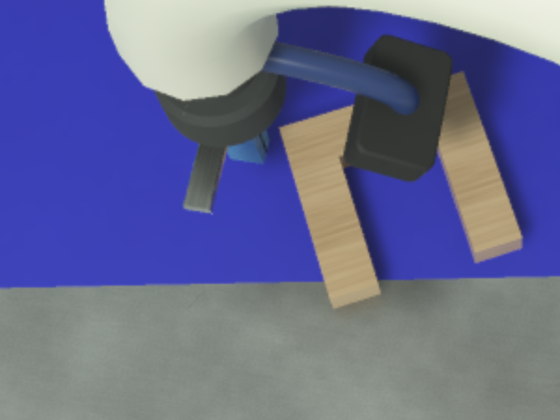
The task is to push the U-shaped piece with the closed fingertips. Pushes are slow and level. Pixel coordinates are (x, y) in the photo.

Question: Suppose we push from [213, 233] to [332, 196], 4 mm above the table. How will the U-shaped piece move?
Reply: It slides along with almost no turn.
